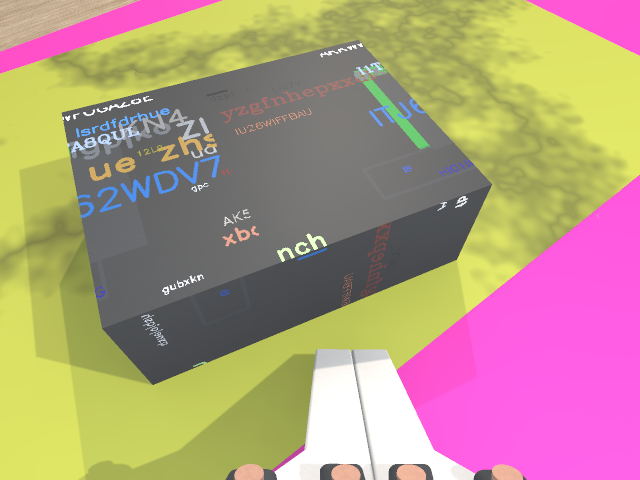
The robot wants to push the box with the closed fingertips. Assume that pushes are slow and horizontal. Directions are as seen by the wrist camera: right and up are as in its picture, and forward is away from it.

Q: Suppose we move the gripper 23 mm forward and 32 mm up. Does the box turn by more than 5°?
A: Yes

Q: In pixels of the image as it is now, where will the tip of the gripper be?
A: [346, 250]

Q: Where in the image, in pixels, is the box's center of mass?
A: [269, 189]

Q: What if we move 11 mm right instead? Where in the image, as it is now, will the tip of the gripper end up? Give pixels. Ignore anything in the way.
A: [392, 365]

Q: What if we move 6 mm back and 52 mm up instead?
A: [352, 173]
